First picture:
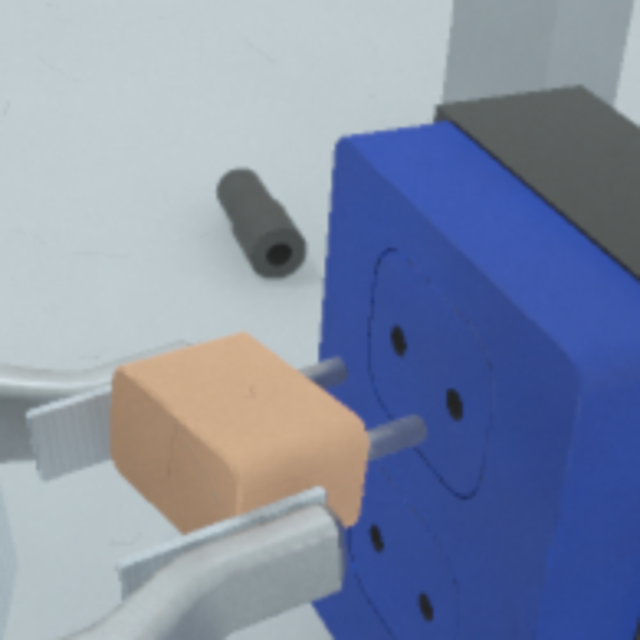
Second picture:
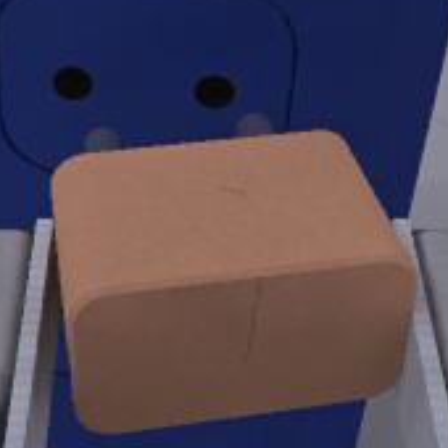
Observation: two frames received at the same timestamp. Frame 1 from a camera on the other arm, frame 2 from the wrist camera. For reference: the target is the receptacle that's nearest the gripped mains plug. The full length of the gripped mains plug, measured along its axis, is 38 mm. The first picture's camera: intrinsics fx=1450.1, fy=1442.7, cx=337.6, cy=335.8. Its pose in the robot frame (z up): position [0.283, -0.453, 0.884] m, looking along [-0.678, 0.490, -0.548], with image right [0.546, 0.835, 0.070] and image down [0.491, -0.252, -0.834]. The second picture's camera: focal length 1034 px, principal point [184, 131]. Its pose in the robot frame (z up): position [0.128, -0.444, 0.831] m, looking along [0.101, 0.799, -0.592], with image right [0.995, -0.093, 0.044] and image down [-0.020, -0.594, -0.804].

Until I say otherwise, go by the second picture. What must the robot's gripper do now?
Tilt the gripped mains plug's rear end 12° left and 5° farther from the camera, pivoting on its leading end. Turn it 2° clockwise, as seen from its rear end. Shift the gripped mains plug 5 mm left and 1 mm farther from the camera. Then slide it straight in.
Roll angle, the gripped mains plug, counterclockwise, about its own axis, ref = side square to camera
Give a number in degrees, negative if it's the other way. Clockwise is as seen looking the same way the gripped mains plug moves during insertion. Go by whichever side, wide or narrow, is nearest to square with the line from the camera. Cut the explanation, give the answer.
-14
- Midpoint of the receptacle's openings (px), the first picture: [425, 371]
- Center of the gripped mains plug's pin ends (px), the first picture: [379, 398]
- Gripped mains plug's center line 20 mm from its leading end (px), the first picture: [274, 432]
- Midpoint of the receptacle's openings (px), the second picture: [143, 88]
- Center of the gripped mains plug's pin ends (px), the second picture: [177, 133]
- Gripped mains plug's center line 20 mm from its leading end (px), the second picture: [208, 231]
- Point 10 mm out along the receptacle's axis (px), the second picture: [137, 132]
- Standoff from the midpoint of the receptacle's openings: 11 mm
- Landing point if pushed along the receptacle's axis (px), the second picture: [181, 84]
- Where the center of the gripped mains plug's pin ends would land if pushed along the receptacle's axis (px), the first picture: [441, 384]
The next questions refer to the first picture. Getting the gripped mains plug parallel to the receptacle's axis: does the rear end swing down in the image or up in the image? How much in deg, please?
5° up
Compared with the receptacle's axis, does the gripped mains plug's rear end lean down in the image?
Yes
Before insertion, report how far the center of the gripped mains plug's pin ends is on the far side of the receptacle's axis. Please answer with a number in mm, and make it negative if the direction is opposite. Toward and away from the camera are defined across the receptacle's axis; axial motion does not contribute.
-5
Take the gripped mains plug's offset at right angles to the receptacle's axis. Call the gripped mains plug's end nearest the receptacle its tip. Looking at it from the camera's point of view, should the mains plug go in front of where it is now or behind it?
behind
